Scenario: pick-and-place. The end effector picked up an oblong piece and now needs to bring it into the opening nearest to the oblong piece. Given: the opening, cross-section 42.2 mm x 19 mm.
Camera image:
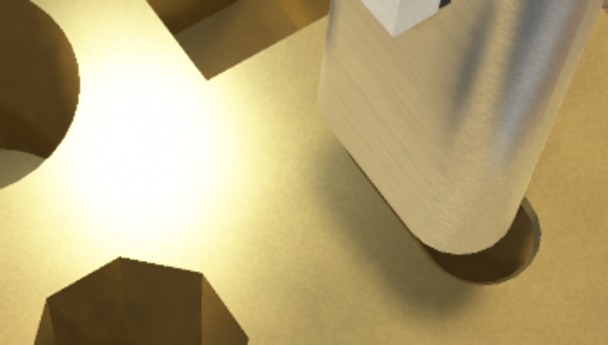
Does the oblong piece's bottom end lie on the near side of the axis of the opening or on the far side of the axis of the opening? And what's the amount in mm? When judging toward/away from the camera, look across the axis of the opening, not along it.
4 mm to the near side
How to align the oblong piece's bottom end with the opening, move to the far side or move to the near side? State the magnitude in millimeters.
4 mm to the far side
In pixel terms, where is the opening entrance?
[439, 179]
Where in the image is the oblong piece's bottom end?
[415, 150]
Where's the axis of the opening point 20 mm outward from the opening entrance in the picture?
[457, 117]
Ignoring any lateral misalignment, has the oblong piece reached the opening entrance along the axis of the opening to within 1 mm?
no
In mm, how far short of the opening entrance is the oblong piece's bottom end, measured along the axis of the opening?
13 mm
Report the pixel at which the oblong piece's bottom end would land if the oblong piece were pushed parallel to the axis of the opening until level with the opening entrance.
[404, 190]
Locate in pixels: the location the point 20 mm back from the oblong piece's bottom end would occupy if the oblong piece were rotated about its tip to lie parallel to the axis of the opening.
[432, 82]
